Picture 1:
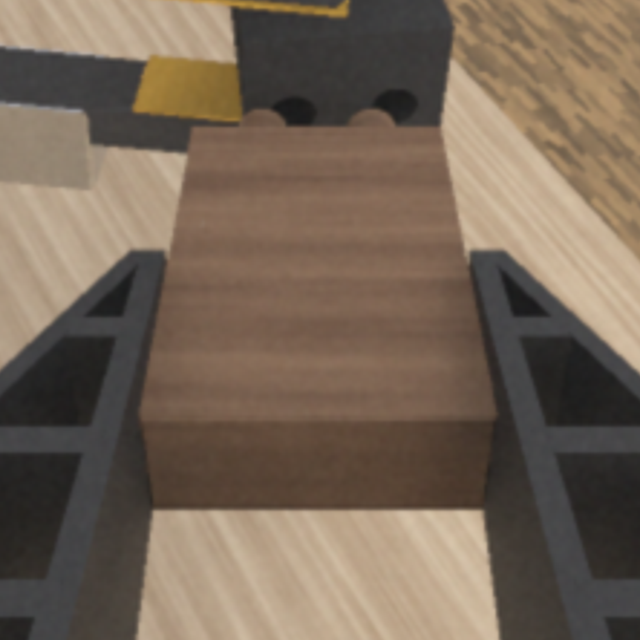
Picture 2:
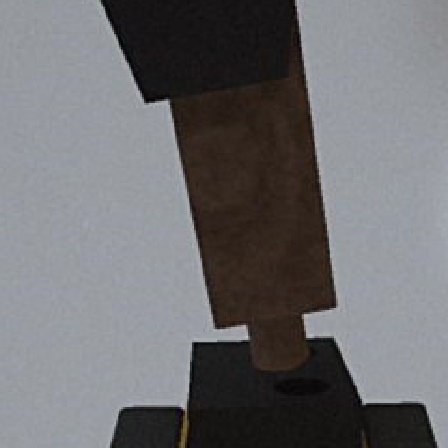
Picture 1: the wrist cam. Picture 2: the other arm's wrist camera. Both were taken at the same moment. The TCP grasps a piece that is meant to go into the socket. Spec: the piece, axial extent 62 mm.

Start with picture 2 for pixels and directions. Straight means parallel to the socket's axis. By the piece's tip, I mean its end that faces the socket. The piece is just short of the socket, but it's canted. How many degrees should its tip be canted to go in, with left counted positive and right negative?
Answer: +8°
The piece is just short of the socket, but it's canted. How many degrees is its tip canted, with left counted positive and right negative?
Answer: -8°
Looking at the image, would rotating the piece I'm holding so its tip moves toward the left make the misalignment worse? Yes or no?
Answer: No
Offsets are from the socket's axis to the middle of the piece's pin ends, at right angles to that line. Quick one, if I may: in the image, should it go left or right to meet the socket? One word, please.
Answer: right
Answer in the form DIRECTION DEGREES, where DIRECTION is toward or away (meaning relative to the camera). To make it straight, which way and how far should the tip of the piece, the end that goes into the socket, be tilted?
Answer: toward 9
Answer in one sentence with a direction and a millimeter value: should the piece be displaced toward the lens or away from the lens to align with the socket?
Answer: It should be displaced 5.9 mm away from the lens.
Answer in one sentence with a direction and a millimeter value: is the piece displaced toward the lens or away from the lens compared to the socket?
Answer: It is displaced 5.9 mm toward the lens.
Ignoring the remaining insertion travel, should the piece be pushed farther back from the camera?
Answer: Yes.
